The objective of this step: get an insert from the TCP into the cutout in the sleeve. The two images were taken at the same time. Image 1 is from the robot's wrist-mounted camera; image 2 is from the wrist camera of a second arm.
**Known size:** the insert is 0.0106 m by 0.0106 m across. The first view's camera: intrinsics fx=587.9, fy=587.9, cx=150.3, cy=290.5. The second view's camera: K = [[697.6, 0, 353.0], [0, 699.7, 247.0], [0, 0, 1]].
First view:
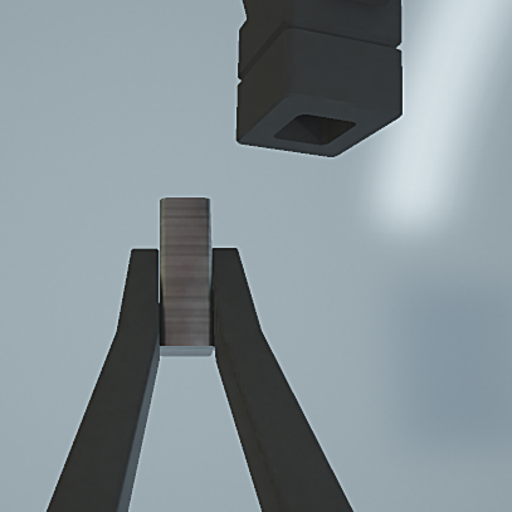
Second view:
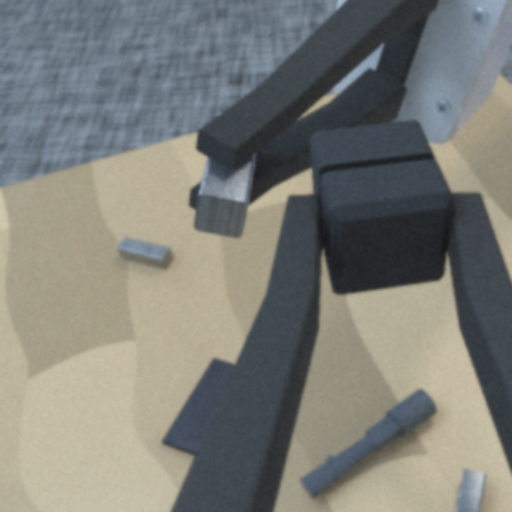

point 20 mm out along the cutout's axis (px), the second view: [346, 114]
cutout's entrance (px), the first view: [313, 130]
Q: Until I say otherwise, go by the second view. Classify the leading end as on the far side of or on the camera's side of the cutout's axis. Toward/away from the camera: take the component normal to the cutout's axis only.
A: far side
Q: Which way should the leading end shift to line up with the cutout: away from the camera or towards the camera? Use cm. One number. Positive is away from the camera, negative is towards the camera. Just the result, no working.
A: -1.14
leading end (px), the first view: [184, 209]
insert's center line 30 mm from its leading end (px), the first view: [185, 346]
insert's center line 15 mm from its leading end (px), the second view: [229, 173]
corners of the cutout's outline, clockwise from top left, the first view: [270, 137], [300, 113], [359, 122], [325, 146]
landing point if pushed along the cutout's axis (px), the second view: [222, 241]
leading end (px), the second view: [220, 216]
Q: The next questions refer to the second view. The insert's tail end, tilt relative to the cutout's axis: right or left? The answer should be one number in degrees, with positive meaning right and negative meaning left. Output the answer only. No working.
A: +10
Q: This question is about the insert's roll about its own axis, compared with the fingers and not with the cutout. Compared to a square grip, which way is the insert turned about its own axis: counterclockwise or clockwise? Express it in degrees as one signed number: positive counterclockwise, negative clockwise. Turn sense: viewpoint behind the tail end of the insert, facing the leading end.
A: 0
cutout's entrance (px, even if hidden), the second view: [365, 169]
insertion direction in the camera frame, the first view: [0.05, -0.99, 0.13]
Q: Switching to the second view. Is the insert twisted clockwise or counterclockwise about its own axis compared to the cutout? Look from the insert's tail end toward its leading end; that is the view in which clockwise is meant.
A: counterclockwise
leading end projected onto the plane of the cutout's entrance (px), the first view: [185, 173]
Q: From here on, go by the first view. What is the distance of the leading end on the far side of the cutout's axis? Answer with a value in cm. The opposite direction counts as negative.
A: +2.23
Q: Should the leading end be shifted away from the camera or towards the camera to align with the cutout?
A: towards
